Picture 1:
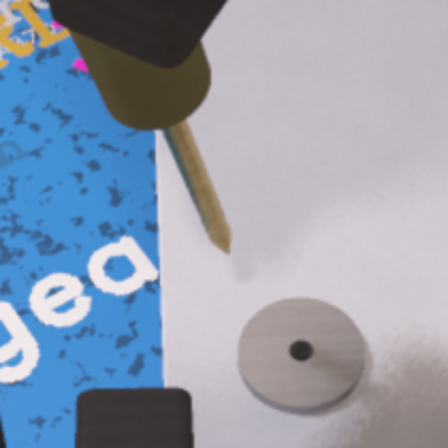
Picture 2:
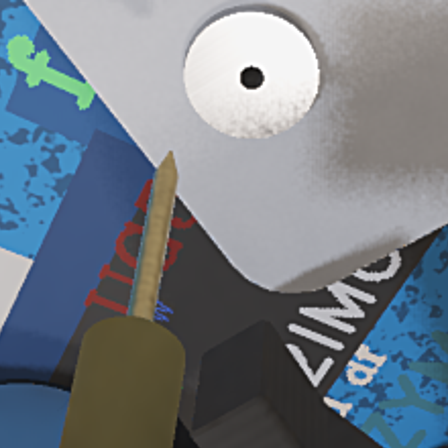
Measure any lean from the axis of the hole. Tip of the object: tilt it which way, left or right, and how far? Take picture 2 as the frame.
7° to the left
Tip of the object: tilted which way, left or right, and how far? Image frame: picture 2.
7° to the right
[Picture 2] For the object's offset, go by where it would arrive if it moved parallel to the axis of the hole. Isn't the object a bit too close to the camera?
No
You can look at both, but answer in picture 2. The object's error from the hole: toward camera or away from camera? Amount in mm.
Away from camera, 1 mm.
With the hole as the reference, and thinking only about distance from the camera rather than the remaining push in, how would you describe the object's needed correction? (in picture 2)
Closer to the camera
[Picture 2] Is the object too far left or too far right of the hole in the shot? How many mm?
Left, 8 mm
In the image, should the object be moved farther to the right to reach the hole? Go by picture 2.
Yes
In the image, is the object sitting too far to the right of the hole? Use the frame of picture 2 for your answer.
No
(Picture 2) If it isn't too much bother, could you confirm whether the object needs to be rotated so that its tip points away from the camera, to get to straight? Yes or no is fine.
Yes
